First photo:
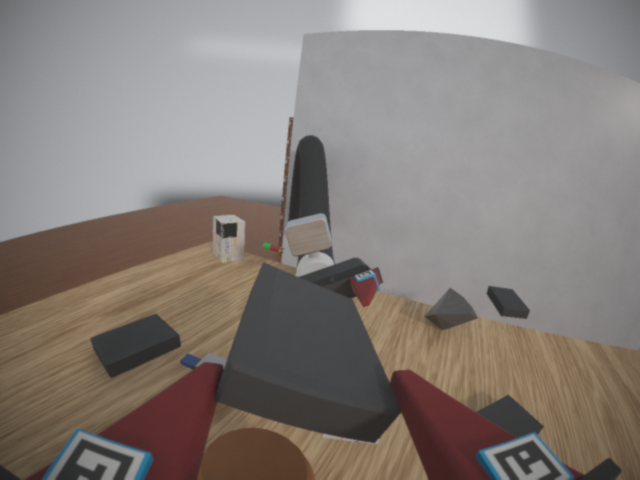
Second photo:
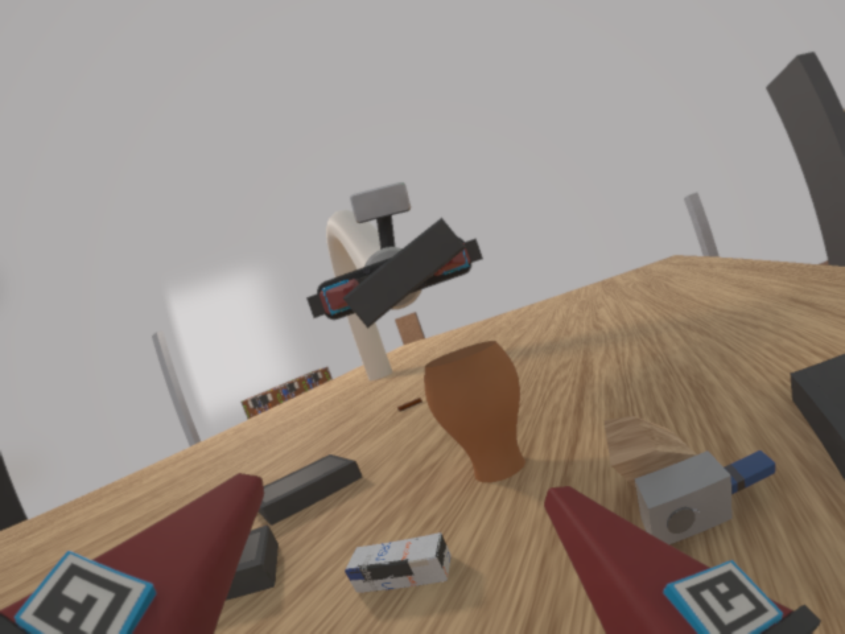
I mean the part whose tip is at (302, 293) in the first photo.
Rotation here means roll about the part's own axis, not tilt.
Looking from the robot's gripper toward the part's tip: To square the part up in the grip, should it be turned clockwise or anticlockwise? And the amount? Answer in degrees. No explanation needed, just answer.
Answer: anticlockwise, 20°
